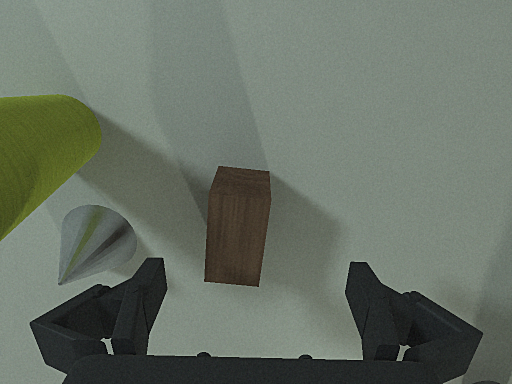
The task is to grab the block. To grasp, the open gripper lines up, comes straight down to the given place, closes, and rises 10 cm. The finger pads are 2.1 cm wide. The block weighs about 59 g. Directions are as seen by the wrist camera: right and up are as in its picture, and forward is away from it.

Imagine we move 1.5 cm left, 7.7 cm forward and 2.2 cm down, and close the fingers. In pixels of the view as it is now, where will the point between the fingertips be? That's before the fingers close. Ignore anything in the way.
[236, 277]

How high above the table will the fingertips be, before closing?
1.4 cm

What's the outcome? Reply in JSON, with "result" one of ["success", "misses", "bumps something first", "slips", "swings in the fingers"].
{"result": "misses"}
